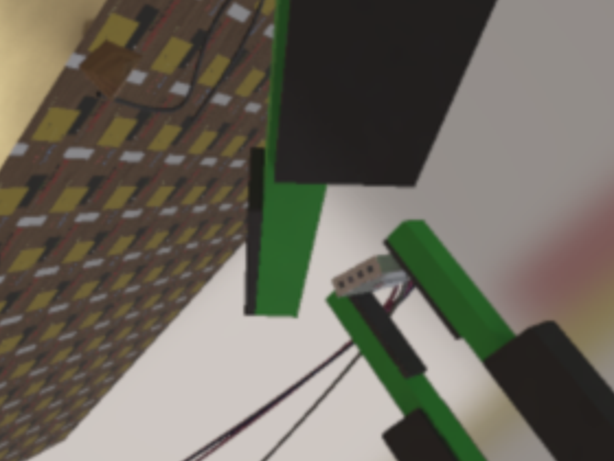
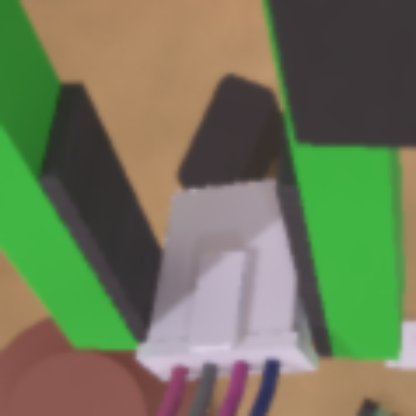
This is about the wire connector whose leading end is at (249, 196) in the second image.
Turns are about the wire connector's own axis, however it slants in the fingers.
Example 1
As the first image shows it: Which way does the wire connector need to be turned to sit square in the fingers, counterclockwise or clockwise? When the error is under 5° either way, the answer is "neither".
counterclockwise
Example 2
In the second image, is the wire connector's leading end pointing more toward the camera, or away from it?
away
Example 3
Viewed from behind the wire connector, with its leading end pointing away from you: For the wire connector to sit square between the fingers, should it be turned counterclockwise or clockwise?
clockwise
